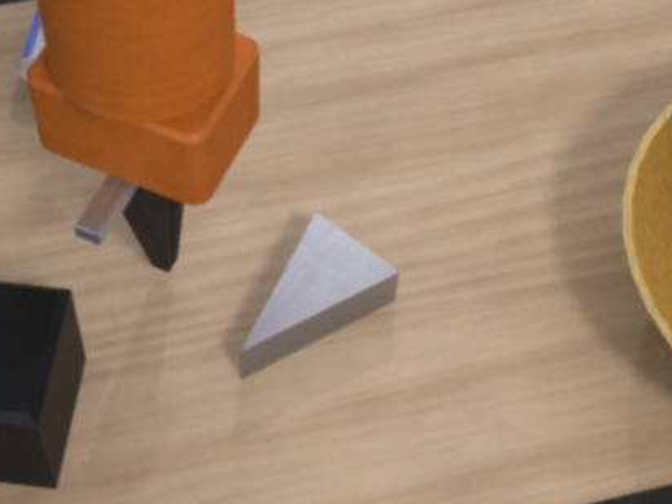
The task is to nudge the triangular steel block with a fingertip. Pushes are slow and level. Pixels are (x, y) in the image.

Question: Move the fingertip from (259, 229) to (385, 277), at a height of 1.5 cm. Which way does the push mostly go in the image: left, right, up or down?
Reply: right

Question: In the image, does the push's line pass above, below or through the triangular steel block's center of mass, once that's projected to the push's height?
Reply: Above it

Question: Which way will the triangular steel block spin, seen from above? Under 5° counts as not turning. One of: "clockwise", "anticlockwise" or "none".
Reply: clockwise
